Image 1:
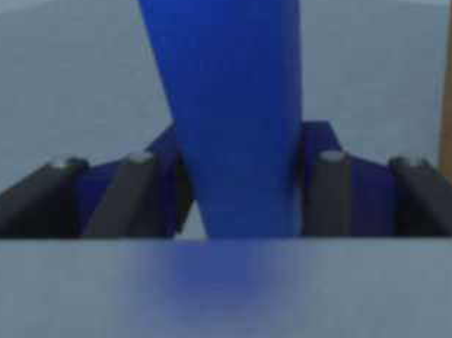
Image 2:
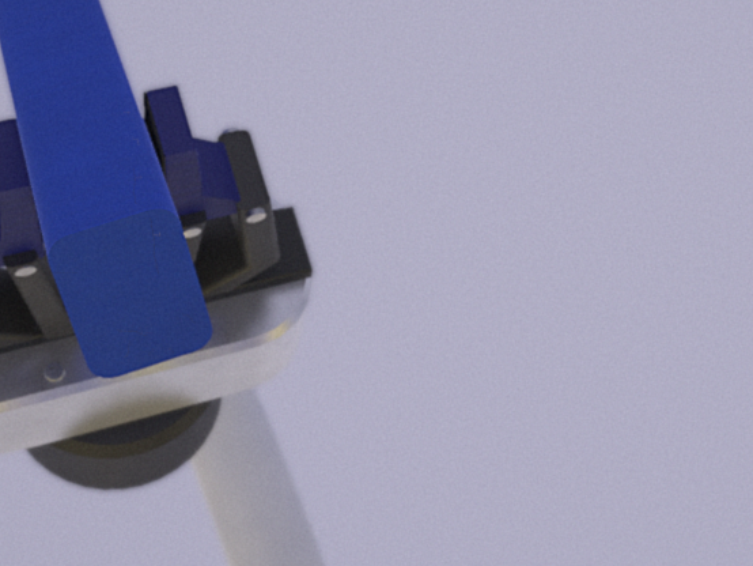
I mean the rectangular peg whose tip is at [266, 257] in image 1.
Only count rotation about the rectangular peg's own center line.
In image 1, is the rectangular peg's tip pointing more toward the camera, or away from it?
away
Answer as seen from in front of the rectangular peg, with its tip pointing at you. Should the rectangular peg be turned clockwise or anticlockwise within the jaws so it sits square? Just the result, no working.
clockwise
